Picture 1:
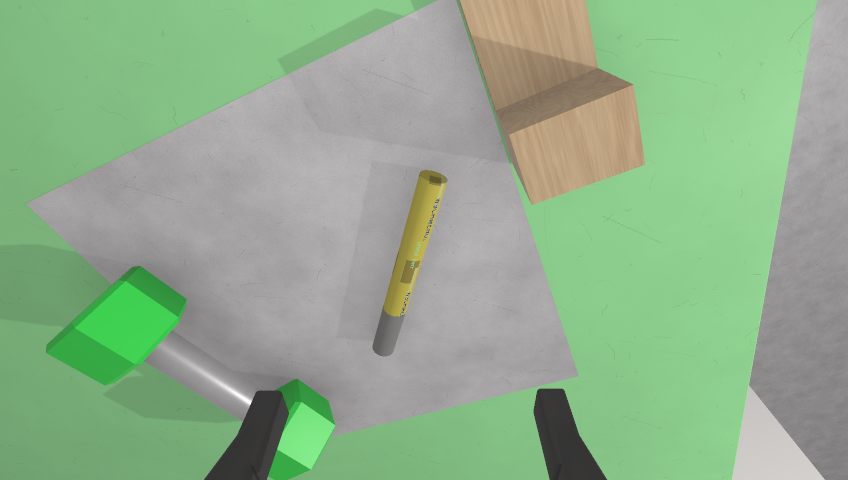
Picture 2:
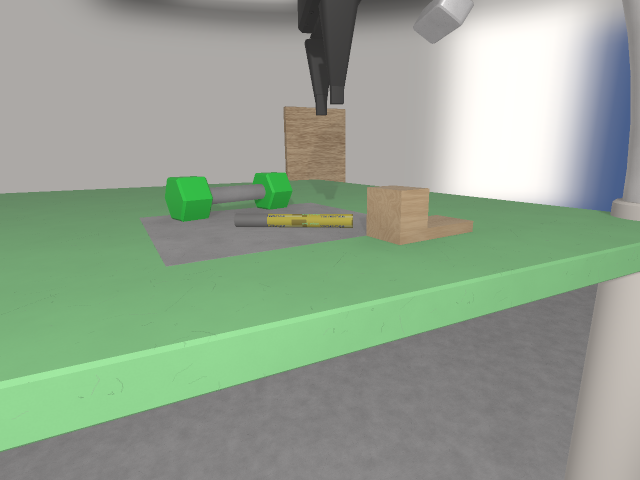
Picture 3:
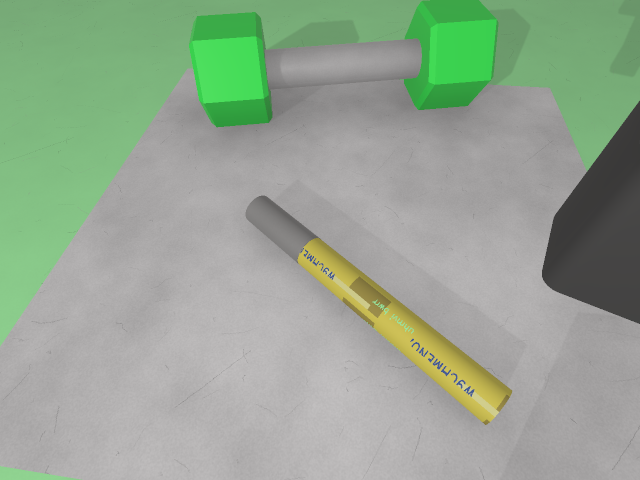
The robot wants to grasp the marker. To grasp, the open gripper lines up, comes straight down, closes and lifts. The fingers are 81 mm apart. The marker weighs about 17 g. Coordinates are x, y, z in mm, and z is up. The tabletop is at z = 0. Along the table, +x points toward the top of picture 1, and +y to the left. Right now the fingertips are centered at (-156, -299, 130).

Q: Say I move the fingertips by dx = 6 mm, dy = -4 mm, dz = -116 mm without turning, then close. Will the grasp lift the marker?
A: No.

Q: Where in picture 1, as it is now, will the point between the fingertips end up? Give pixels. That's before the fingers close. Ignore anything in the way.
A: (425, 214)

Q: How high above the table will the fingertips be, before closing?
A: 14 mm

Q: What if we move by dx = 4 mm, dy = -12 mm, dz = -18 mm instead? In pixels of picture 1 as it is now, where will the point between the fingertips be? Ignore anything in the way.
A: (445, 350)

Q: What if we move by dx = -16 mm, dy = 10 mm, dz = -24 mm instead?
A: (387, 373)

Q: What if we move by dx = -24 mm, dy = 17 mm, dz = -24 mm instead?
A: (371, 385)

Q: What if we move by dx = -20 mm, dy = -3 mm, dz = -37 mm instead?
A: (421, 354)

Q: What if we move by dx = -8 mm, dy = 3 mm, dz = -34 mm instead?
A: (406, 339)

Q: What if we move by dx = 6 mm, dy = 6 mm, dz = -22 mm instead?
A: (394, 336)

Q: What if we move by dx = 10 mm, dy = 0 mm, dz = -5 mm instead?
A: (409, 368)
